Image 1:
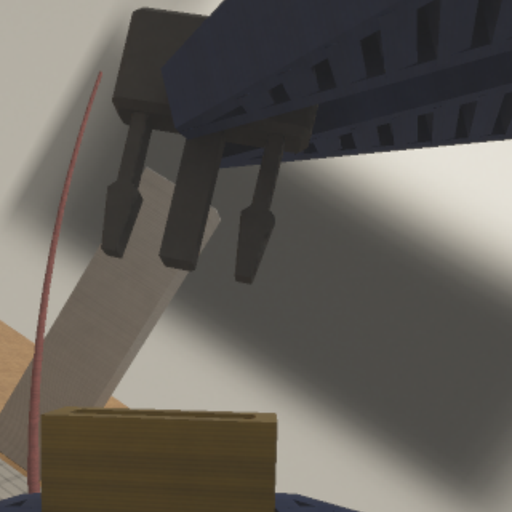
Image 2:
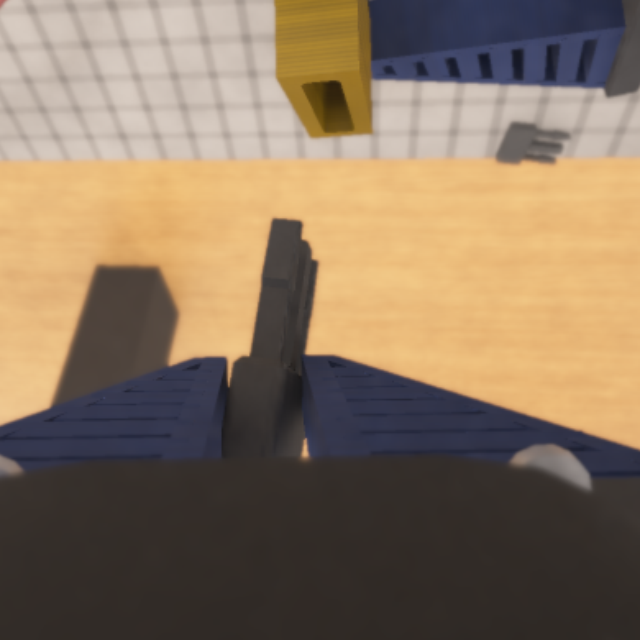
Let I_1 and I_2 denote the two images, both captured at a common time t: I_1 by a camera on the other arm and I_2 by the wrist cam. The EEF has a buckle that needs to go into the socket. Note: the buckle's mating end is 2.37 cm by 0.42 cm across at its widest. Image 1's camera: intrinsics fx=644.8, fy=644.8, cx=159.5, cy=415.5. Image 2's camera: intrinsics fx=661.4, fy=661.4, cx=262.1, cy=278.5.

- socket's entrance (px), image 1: (162, 413)
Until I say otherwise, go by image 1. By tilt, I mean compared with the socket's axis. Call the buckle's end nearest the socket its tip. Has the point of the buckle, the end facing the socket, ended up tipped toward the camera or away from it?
Toward the camera
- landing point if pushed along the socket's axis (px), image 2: (295, 111)
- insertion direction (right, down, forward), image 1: [-0.01, 0.99, 0.12]
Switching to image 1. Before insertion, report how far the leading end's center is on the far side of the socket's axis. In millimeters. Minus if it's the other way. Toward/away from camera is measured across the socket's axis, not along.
+5
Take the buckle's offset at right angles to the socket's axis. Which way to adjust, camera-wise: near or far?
Near.
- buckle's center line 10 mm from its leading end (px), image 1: (193, 195)
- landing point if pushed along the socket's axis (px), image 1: (174, 409)
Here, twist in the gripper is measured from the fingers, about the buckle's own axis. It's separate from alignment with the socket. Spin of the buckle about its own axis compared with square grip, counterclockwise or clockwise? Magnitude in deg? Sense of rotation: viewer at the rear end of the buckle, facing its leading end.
11° counterclockwise
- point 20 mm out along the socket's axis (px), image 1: (164, 261)
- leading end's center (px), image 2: (297, 242)
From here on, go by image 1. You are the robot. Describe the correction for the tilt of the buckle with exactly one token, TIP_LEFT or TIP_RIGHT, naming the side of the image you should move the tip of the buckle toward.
TIP_RIGHT
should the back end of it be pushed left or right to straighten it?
left
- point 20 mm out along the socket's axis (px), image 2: (334, 241)
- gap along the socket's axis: 20 mm
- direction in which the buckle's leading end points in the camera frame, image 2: [0.16, -0.96, 0.22]
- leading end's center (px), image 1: (176, 266)
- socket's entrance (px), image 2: (331, 110)
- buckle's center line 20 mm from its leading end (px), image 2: (277, 374)
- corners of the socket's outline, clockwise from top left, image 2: (300, 83), (339, 79), (355, 131), (324, 133)
